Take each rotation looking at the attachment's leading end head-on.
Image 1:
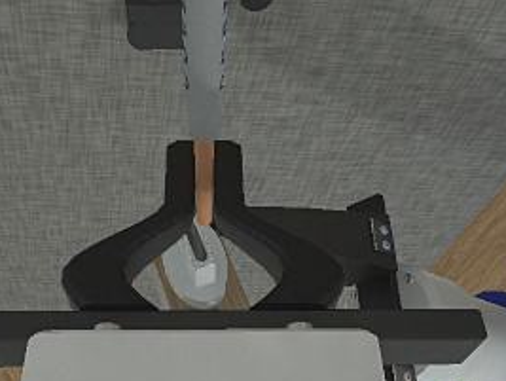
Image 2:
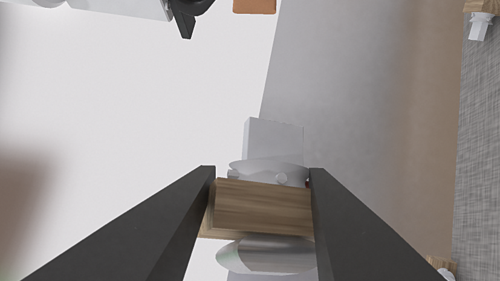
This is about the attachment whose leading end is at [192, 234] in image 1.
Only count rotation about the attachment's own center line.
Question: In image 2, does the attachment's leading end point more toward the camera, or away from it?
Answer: away
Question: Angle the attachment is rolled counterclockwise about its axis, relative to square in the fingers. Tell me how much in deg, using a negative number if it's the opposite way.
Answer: 21
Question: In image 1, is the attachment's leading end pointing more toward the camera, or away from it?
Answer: toward
